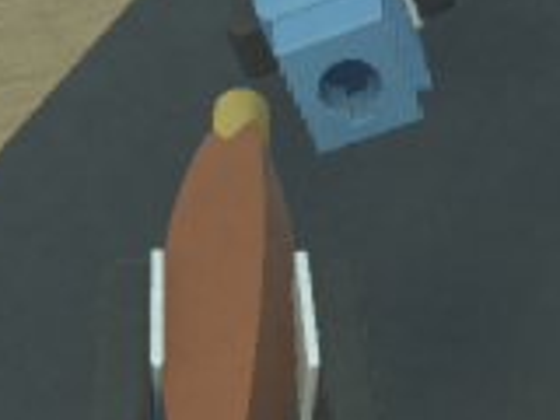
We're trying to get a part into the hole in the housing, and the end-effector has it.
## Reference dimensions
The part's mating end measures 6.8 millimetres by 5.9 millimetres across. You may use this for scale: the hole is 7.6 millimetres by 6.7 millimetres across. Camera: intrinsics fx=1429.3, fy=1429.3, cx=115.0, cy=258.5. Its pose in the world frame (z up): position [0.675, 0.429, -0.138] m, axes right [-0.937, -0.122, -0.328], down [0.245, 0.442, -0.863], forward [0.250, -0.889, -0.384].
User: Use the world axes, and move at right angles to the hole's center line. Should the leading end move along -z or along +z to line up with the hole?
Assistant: -z
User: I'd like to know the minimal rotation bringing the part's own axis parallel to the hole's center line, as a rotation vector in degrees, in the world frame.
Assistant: [3, 1, 3]
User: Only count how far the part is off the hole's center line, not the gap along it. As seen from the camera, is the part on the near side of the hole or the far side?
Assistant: far
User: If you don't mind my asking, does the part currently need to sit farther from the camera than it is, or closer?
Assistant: closer
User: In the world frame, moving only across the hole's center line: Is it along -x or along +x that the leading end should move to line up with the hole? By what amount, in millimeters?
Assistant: -x, 11.7 mm
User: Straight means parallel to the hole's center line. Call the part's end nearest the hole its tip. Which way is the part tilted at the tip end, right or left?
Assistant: Right
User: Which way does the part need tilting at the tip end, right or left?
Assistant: Left
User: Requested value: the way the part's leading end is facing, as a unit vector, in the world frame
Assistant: [-0.06, -0.97, 0.23]
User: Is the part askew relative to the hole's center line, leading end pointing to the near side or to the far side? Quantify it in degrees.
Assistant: Near side, 4°
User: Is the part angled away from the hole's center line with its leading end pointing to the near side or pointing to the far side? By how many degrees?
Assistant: Near side, 4°
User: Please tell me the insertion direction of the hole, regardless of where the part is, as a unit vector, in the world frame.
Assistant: [0.00, -0.99, 0.17]
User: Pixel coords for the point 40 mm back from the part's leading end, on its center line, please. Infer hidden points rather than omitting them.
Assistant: [227, 368]
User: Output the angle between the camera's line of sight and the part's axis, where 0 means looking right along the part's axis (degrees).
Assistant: 34°
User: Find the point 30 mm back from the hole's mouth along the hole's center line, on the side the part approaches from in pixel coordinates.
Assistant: [373, 249]
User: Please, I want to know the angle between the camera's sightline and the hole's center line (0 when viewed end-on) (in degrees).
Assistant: 29°
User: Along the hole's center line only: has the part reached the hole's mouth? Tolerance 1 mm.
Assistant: Yes
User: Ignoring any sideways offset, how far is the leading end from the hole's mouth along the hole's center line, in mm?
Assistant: 0.6 mm
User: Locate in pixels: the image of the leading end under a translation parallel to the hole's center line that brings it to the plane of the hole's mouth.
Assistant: [241, 107]
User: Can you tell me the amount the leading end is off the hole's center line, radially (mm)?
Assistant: 11.8 mm
